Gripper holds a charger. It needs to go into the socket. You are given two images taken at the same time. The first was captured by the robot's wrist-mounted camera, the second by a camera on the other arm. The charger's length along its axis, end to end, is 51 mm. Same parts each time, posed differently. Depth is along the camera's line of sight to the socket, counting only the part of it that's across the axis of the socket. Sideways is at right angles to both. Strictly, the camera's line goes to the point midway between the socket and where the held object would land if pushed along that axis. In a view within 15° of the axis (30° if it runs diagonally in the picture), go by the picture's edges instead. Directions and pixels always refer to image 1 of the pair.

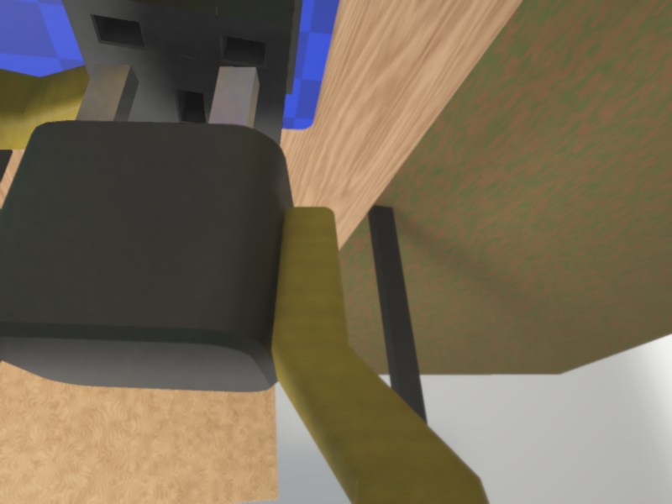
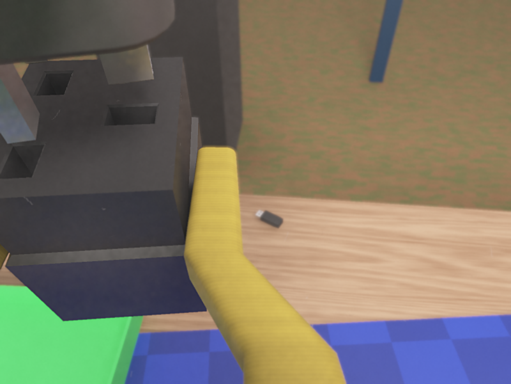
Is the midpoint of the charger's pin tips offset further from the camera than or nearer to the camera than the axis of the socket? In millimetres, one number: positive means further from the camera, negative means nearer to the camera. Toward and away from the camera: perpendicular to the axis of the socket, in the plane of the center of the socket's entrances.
0.7
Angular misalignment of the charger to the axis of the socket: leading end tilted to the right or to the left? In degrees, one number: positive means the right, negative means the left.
0
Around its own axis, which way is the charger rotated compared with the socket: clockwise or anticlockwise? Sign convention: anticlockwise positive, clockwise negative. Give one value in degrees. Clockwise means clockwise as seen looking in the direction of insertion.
10
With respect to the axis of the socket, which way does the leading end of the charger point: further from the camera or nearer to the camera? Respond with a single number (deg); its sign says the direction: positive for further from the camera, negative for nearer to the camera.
-1

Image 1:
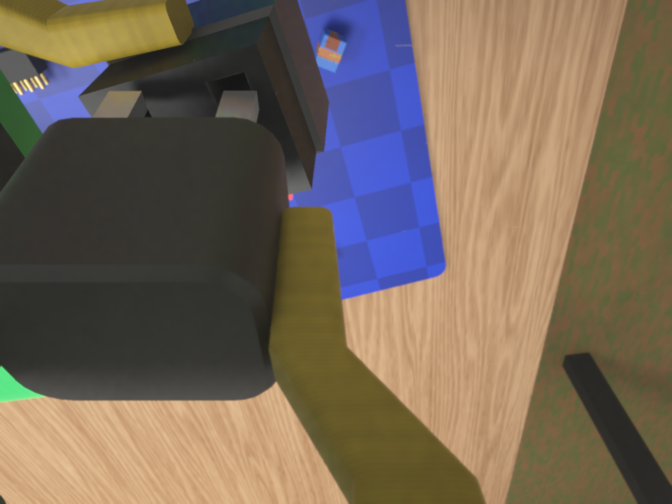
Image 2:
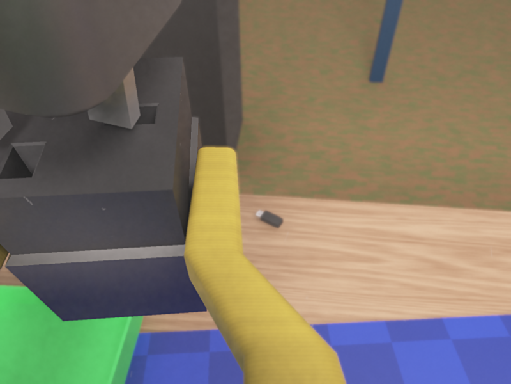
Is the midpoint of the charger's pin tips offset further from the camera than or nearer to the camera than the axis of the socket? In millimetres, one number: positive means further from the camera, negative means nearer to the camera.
-1.3
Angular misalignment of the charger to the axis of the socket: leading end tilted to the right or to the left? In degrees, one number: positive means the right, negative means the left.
-4
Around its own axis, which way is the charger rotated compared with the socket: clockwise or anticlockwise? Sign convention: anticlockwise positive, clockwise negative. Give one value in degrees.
-16
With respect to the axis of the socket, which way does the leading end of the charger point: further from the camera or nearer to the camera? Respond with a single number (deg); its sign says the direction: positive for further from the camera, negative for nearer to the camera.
-4

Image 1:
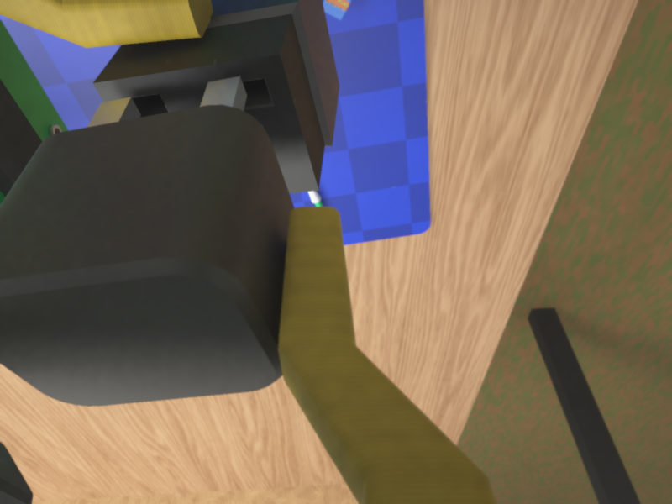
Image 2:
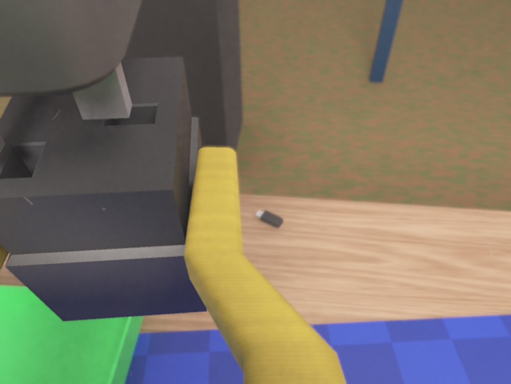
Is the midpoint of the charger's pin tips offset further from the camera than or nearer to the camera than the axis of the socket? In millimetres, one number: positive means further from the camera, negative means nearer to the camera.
-0.5
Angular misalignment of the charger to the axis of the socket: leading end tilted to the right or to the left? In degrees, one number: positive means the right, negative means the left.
-3
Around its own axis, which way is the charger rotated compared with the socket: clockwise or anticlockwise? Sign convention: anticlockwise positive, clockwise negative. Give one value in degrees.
0
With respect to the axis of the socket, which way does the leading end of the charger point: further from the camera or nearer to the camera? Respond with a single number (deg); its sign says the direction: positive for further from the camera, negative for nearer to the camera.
2

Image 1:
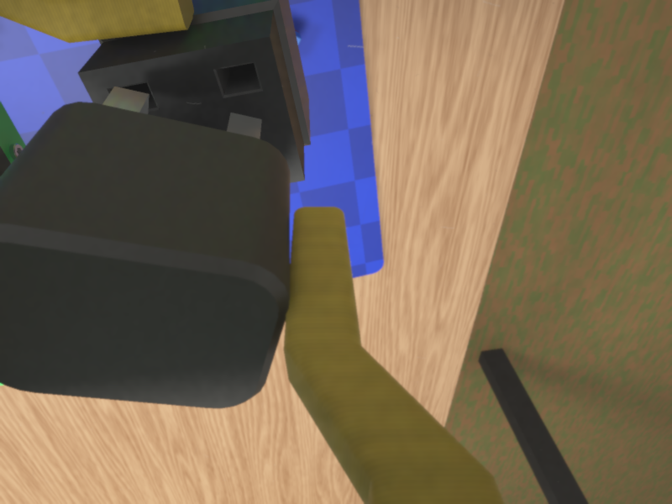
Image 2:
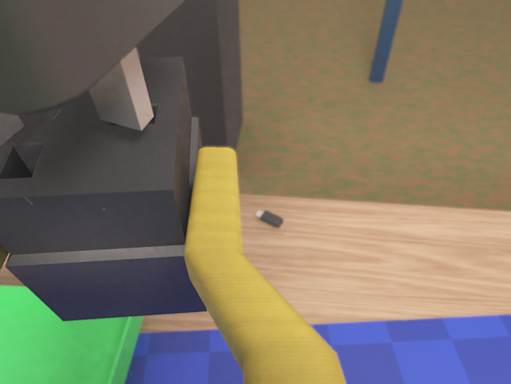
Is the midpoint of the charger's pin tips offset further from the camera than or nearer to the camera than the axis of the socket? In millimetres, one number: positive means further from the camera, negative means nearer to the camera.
3.7
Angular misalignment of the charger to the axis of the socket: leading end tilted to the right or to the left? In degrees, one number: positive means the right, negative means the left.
0
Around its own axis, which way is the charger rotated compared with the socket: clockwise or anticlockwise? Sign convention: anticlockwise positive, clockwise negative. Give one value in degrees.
-25
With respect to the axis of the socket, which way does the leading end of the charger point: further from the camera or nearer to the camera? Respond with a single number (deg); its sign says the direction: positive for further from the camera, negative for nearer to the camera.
1

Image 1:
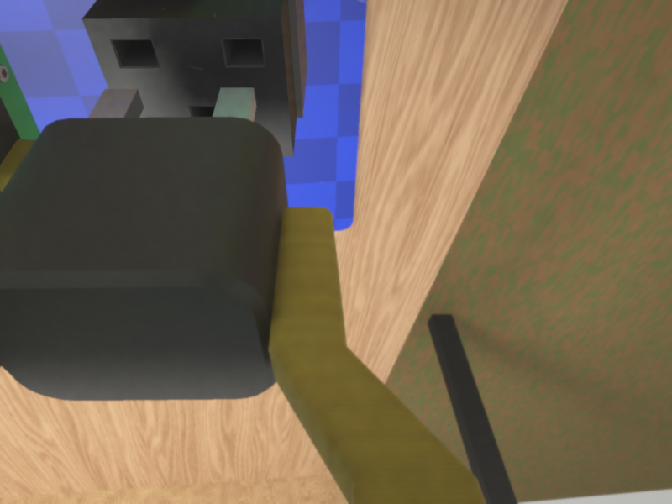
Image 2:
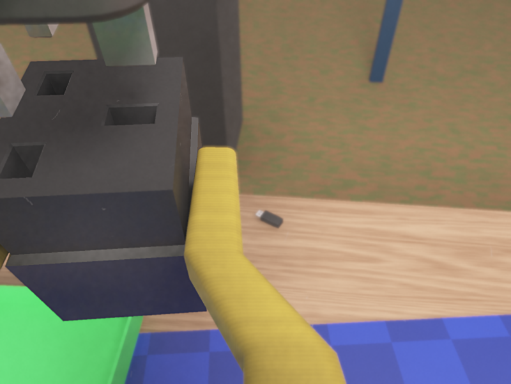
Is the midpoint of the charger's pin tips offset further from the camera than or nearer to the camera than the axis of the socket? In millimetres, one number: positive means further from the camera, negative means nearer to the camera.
2.7
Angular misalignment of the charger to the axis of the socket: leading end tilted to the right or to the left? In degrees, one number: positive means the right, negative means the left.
0
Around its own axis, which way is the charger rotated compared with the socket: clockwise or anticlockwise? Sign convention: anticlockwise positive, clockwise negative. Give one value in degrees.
0
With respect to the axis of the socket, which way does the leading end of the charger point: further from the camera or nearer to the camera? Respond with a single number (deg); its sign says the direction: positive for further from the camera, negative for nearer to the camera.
0
